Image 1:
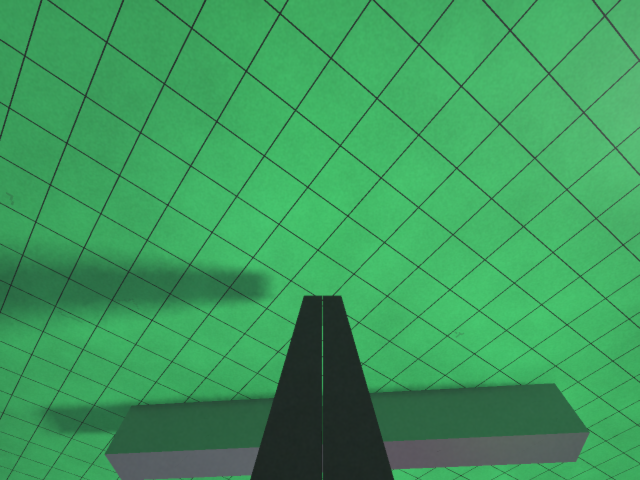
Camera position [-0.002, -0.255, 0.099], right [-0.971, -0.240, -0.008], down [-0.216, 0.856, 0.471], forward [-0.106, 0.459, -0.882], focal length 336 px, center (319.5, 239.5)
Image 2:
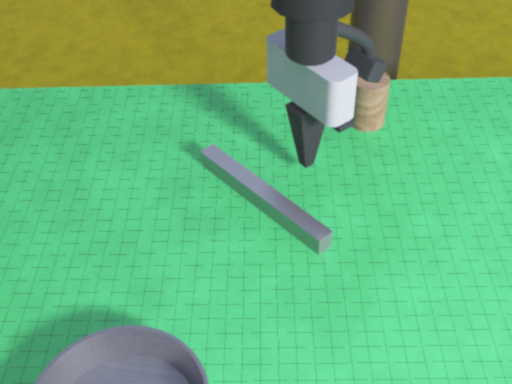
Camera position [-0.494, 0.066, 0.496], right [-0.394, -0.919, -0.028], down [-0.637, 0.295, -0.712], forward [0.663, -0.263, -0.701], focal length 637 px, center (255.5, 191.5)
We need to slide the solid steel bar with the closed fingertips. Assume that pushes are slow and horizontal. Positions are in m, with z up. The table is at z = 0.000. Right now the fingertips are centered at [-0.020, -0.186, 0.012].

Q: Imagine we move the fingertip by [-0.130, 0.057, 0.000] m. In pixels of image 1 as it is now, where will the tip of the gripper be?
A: [572, 461]

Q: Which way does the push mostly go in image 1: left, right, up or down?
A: right

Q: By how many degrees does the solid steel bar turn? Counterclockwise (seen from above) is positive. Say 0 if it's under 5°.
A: -17

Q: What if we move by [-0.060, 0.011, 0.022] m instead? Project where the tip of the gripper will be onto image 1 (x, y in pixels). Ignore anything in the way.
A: [503, 419]

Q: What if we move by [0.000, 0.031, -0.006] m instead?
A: [302, 359]

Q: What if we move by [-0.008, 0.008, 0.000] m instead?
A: [338, 330]

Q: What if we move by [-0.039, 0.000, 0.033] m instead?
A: [472, 422]
